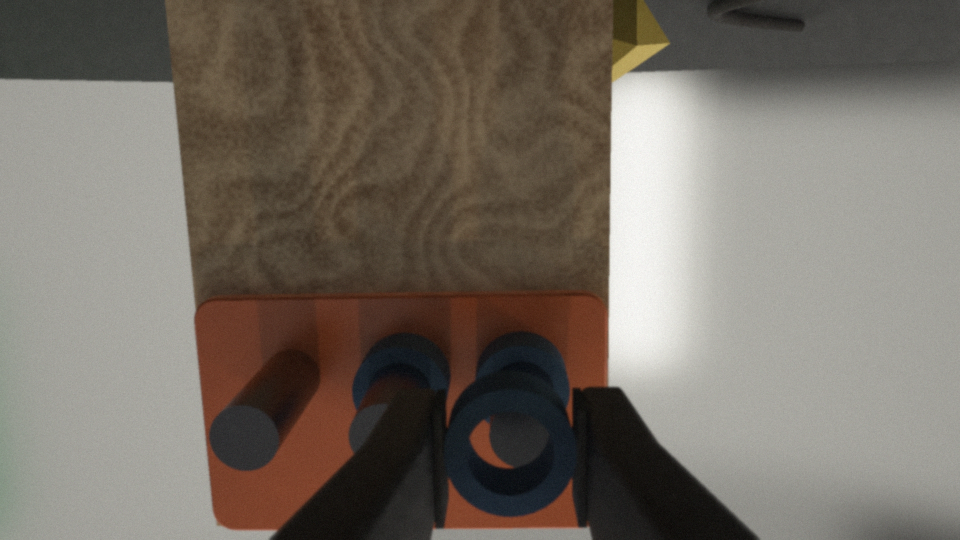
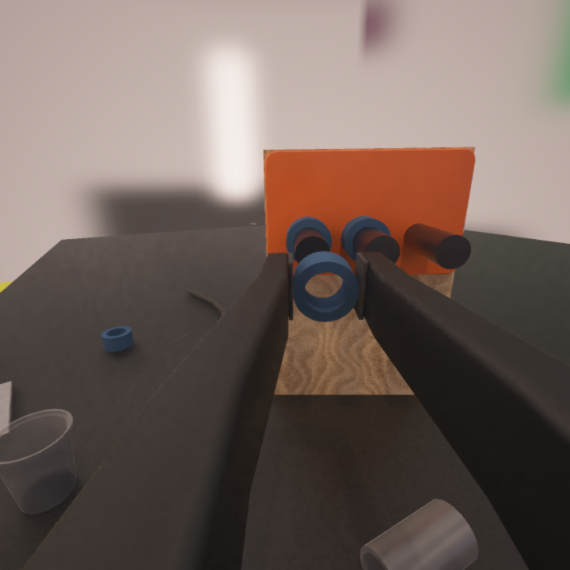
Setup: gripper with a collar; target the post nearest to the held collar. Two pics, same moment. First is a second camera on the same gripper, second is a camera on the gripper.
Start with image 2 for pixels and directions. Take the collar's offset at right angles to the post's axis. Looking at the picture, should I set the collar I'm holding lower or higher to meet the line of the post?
higher

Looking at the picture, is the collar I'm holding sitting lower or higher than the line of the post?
lower

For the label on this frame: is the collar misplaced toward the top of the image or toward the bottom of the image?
Bottom

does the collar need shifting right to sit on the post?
no

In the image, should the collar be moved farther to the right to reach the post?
No

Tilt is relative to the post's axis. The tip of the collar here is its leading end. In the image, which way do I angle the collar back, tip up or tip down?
Tip down

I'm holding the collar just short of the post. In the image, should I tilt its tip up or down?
Down

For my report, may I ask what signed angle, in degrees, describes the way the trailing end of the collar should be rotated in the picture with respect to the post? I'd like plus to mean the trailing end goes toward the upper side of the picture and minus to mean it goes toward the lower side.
+4°
